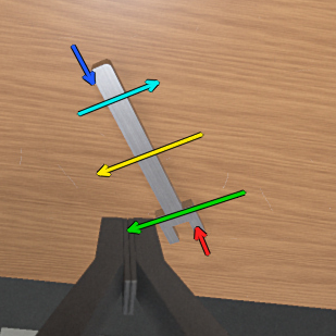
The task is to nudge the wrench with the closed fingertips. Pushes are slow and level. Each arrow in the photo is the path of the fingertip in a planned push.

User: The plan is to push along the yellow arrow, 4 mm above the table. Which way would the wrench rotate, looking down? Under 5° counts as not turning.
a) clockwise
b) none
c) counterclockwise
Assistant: c
